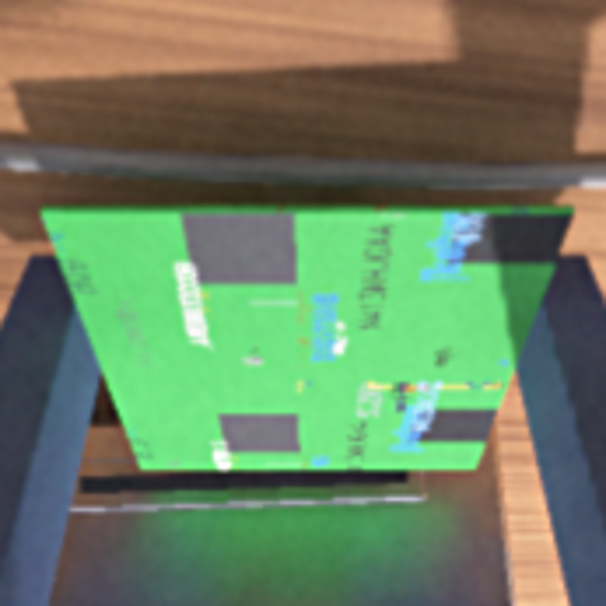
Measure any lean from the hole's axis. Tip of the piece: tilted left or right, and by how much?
Right by 2°
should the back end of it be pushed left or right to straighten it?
right
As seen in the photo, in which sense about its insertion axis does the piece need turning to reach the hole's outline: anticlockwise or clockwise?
anticlockwise
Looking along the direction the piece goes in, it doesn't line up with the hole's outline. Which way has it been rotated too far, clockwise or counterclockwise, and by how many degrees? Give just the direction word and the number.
clockwise 2
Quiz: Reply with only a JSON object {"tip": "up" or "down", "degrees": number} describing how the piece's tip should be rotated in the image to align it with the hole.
{"tip": "up", "degrees": 4}
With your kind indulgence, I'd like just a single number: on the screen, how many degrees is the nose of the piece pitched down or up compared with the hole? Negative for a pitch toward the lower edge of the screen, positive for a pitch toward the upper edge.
-4°
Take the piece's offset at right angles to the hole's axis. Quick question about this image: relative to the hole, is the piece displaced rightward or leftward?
It's displaced rightward.
